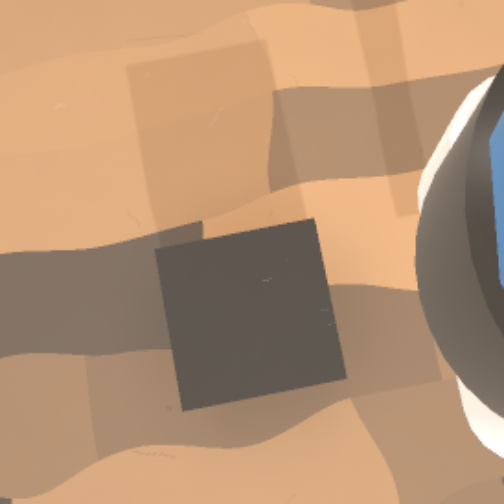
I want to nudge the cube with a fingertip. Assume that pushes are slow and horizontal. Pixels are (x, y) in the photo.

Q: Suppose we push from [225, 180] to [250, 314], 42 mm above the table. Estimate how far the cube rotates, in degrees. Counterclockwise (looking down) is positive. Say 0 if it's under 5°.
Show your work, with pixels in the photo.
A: In the photo, it goes mostly down.
The center of mass is at [255, 319]. Projected to the push's height, it's at [252, 316].
The push's line passes through the center of mass.
Pushing down, through the center of mass, slides it with almost no turn.
Answer: 0
